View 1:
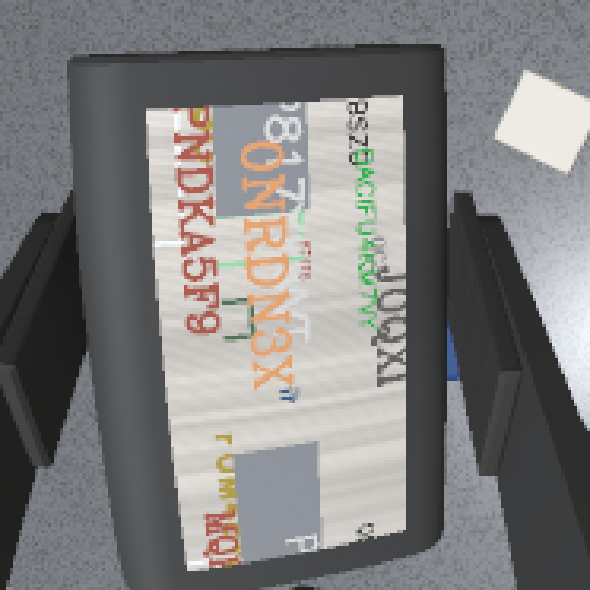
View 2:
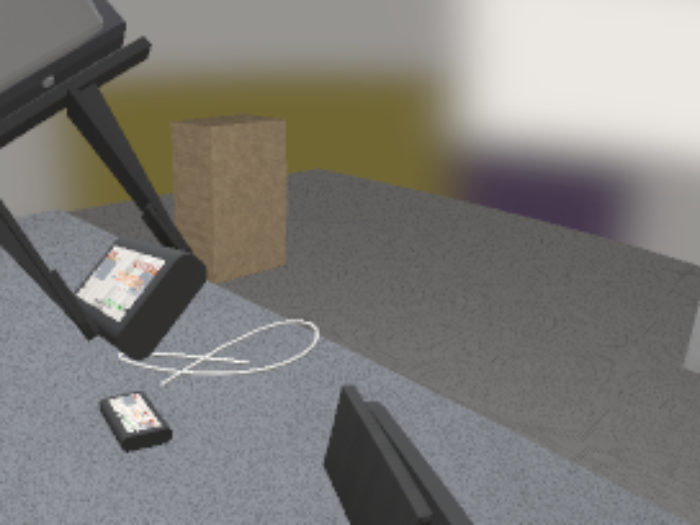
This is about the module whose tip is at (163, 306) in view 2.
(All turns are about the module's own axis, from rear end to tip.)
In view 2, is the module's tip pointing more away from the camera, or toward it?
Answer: toward
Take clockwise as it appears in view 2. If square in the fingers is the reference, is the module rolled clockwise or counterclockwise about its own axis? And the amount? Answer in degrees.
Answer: 17° counterclockwise
